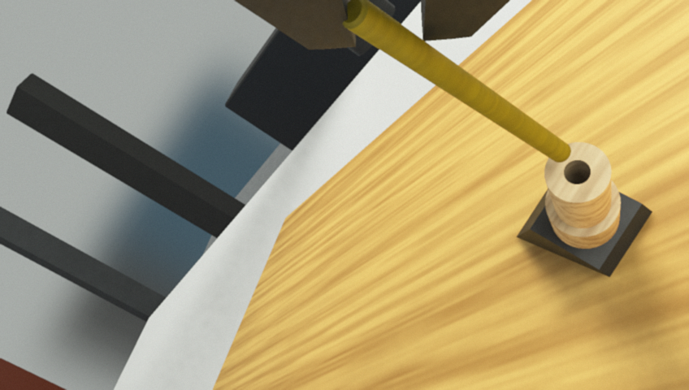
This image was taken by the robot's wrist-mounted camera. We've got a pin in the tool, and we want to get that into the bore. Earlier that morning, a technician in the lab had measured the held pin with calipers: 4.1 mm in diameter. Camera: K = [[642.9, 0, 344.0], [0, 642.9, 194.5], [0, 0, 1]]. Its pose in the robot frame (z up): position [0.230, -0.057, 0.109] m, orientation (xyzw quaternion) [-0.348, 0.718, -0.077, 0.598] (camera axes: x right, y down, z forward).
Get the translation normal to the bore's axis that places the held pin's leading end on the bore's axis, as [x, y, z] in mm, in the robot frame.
[-2.0, -0.4, -2.3]

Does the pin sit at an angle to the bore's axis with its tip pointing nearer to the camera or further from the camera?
Nearer

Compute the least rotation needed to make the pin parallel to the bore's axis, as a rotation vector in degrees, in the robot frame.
[11, -11, 7]

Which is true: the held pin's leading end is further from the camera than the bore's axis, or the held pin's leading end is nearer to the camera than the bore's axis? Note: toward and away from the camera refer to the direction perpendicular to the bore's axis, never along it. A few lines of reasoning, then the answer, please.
Tip at [561, 153], bore at [577, 172]
Gap along the axis ≈ 7.1 mm
Pushed straight in, it lands at [564, 163]
Its miss has a component of 10.6 px further from the camera
Scale that way ≈ 4.77 px/mm
Offset = 10.6 / 4.77 = 2.2 mm
Answer: Further

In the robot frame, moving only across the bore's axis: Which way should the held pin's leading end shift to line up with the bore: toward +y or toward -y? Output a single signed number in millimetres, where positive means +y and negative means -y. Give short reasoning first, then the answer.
Move to the right ≈ 2.1 mm, along [-0.27, -0.78, -0.56]
Move further from the camera ≈ -2.2 mm, along [0.66, -0.57, 0.48]
y: 2.1 × -0.78 + -2.2 × -0.57 = -0.4 mm
Answer: -0.4
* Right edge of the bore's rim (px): [590, 169]
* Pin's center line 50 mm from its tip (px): [419, 56]
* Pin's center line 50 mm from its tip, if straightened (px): [534, 28]
